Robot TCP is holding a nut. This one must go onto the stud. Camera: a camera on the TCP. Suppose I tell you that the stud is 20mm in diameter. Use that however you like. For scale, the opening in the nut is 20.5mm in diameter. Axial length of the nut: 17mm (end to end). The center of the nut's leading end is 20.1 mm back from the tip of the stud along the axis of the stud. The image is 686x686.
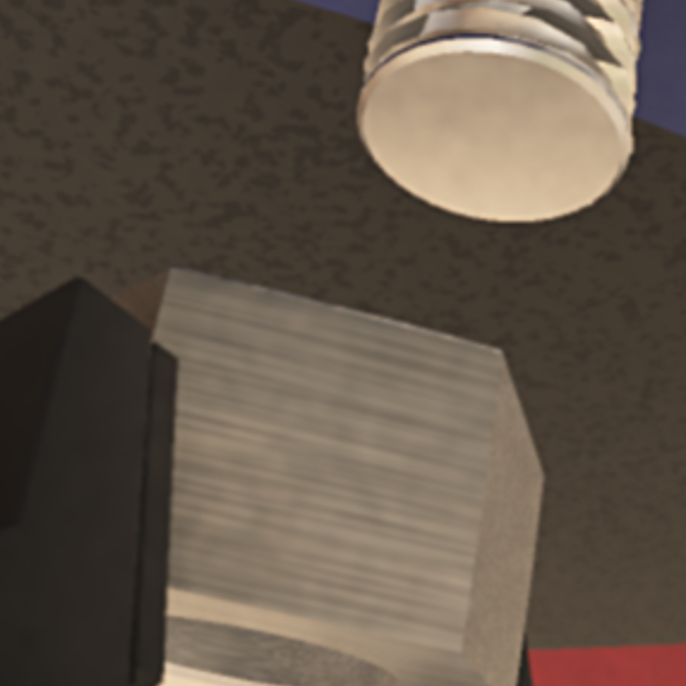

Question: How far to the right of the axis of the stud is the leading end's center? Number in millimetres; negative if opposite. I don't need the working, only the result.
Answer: -10
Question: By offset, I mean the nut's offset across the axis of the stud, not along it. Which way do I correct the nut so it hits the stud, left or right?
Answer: right
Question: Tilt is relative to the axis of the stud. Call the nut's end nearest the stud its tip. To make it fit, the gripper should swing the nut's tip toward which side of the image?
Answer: Right
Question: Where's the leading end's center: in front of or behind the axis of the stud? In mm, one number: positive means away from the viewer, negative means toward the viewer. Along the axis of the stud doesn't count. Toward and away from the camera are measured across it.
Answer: 7
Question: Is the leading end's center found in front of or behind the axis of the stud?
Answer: behind
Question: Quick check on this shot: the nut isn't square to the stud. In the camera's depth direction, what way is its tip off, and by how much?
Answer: Toward the camera, 3°
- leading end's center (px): [286, 406]
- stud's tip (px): [491, 142]
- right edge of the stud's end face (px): [616, 173]
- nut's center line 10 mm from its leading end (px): [258, 549]
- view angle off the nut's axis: 68 degrees
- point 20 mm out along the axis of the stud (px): [448, 392]
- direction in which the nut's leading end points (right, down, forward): [0.19, -0.94, 0.27]
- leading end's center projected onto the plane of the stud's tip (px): [345, 171]
